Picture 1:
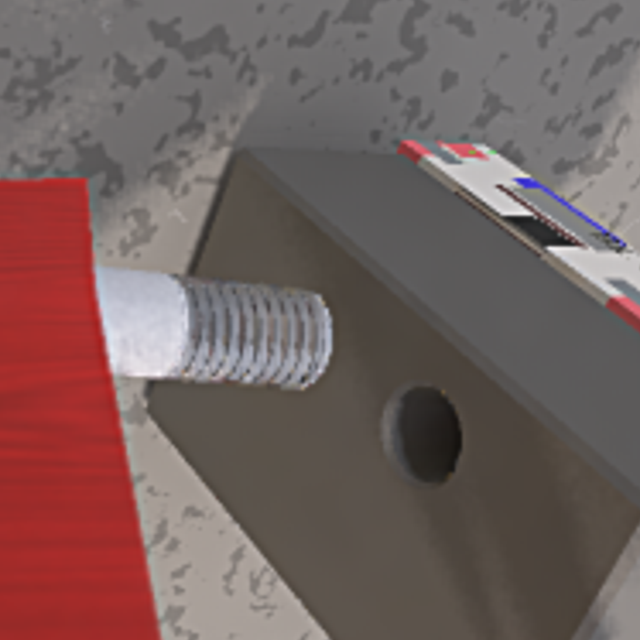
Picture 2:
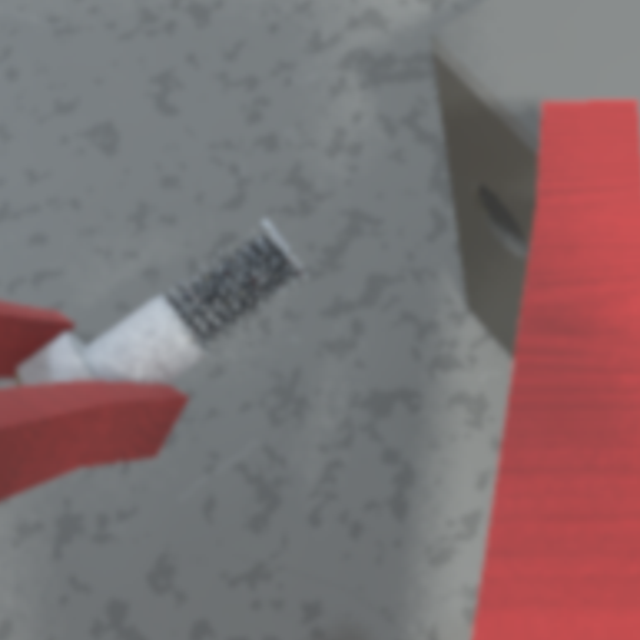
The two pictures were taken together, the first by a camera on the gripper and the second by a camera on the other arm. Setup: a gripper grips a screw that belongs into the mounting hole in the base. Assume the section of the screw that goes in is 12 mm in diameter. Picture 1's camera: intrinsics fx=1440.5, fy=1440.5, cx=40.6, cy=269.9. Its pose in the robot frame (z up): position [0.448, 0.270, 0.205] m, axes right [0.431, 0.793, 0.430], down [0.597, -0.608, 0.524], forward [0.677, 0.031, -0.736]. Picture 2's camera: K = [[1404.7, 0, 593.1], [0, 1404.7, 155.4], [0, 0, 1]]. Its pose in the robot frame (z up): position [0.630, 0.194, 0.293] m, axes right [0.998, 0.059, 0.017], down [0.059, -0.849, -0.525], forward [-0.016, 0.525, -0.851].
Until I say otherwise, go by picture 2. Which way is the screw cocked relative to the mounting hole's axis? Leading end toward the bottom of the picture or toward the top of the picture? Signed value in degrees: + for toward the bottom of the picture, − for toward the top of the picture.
-1.0

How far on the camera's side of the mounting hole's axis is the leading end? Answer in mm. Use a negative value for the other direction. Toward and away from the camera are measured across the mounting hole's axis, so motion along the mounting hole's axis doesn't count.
-6.5

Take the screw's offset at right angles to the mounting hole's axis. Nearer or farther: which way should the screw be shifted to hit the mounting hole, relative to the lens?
Nearer

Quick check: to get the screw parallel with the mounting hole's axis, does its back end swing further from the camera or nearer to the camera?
Nearer
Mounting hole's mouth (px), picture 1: [420, 434]
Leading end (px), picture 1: [303, 339]
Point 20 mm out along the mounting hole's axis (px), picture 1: [304, 443]
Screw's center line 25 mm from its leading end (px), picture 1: [116, 321]
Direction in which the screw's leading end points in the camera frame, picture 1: [0.90, 0.10, 0.43]
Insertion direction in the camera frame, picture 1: [0.86, 0.00, 0.50]
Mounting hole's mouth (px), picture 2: [499, 220]
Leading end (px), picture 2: [288, 248]
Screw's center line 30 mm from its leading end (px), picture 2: [124, 367]
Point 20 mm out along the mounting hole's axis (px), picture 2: [398, 293]
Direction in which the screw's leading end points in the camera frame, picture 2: [0.78, -0.59, 0.23]
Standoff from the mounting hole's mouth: 28.7 mm
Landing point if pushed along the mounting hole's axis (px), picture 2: [433, 147]
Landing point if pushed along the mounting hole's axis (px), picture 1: [477, 333]
